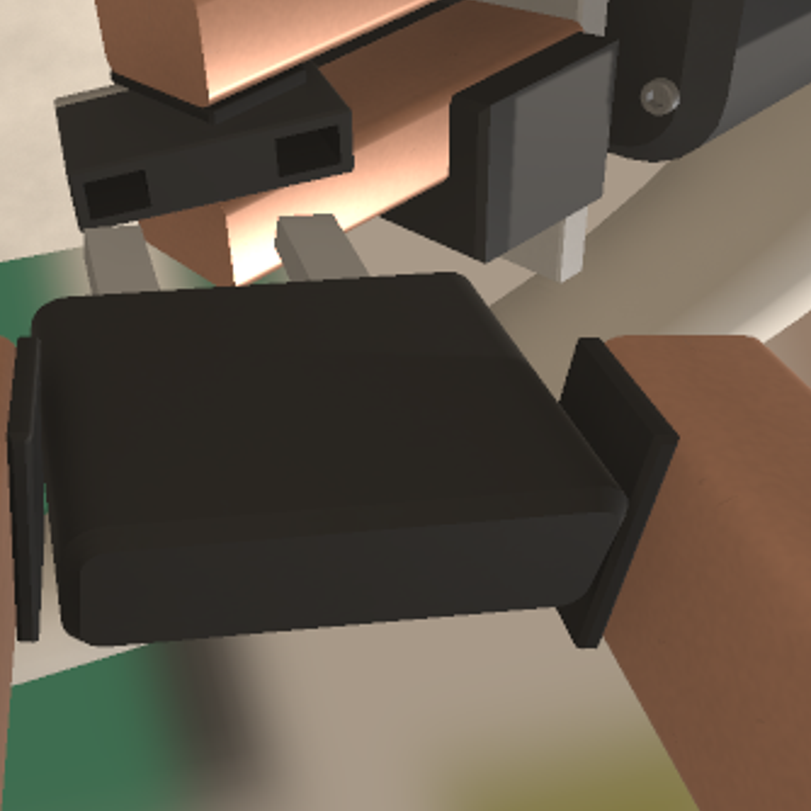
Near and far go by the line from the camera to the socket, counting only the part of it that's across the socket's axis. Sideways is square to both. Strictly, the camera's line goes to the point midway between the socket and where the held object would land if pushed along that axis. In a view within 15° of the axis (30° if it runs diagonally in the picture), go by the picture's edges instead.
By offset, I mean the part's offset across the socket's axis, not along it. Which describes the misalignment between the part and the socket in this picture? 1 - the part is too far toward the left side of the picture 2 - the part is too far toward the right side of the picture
1
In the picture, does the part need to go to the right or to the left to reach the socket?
It needs to go to the right.
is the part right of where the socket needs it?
no
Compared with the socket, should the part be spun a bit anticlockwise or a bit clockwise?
anticlockwise
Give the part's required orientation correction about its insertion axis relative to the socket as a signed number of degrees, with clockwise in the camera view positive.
-11°
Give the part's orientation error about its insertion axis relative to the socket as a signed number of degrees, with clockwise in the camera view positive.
11°
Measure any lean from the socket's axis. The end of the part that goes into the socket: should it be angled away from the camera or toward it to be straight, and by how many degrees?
Away from the camera, 4°
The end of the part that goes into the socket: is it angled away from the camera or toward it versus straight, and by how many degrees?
Toward the camera, 4°
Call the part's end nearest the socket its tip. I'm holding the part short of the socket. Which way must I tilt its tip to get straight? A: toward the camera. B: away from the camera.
B
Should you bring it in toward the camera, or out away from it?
In toward the camera
